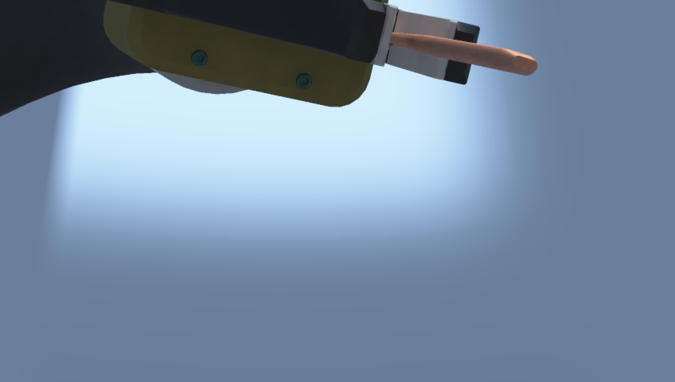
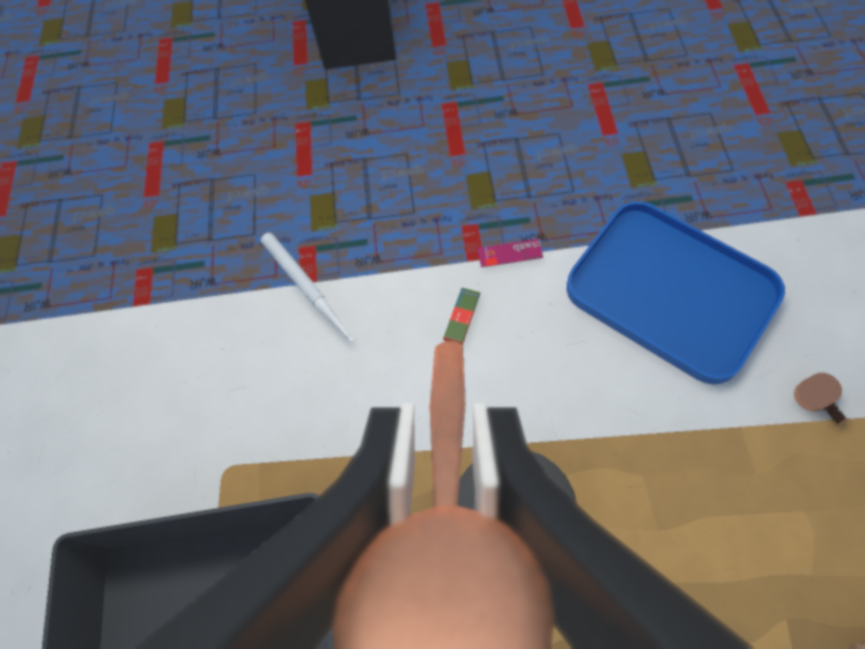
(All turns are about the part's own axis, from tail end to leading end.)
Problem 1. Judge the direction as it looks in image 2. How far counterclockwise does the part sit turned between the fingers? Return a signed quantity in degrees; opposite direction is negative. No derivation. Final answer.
4
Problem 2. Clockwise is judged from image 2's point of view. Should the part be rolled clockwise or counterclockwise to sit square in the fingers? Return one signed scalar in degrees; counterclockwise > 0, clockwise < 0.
-4
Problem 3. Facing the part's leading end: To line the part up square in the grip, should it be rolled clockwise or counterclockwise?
Counterclockwise
